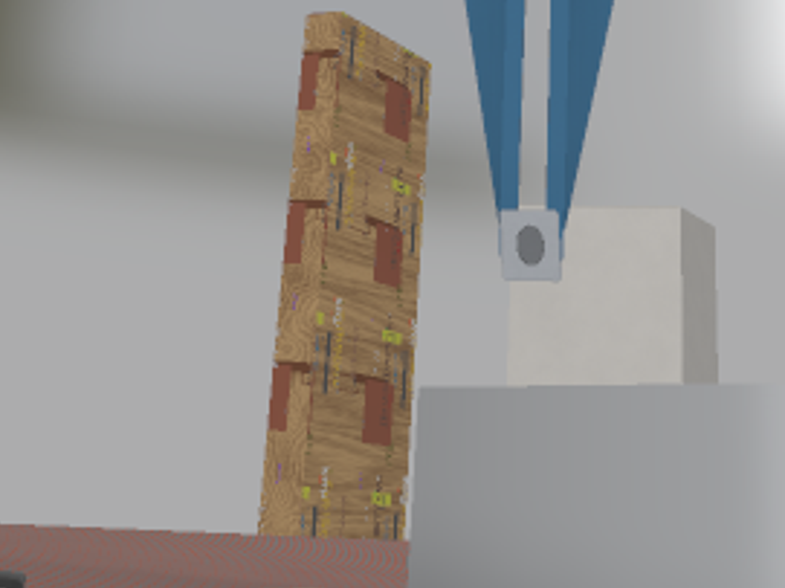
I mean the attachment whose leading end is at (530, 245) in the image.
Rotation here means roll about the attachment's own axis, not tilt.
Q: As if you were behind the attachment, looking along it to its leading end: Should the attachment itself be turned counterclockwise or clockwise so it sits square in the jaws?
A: Counterclockwise
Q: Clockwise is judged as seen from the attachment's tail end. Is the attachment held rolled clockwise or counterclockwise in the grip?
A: Clockwise
